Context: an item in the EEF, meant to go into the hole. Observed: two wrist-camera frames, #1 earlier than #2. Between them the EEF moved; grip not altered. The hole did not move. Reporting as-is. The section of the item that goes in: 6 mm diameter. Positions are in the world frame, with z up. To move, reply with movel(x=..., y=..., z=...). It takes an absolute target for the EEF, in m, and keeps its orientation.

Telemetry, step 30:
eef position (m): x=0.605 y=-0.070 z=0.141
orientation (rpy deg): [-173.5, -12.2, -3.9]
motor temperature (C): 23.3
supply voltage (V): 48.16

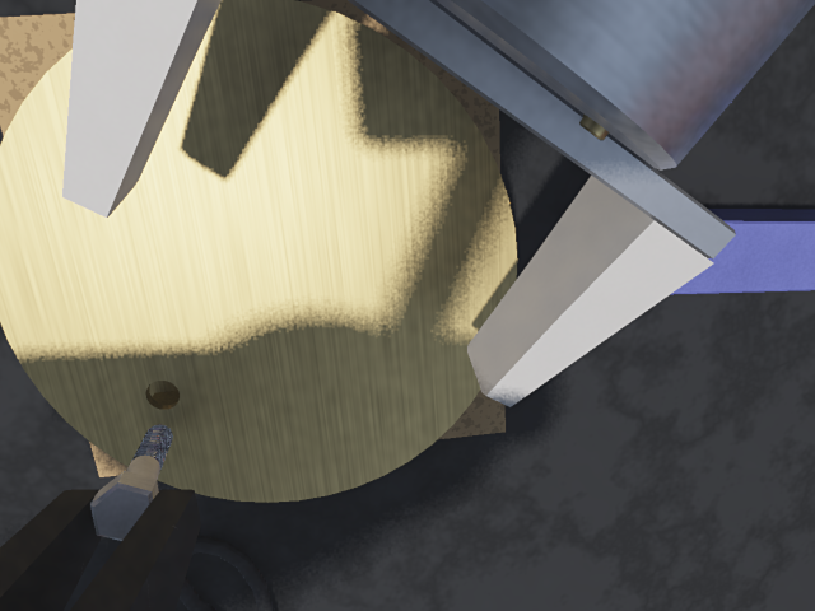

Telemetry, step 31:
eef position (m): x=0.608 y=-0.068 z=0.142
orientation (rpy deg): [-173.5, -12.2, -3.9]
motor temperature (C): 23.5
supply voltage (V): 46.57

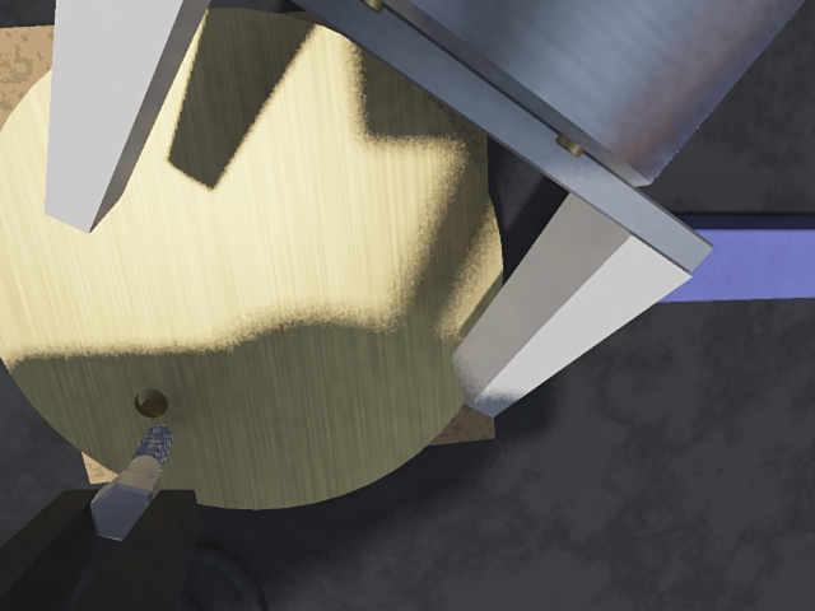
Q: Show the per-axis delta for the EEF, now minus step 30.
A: x=0.003 y=0.002 z=0.001

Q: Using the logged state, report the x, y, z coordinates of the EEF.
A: x=0.608 y=-0.068 z=0.142

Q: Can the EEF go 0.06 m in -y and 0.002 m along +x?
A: movel(x=0.610, y=-0.128, z=0.142)
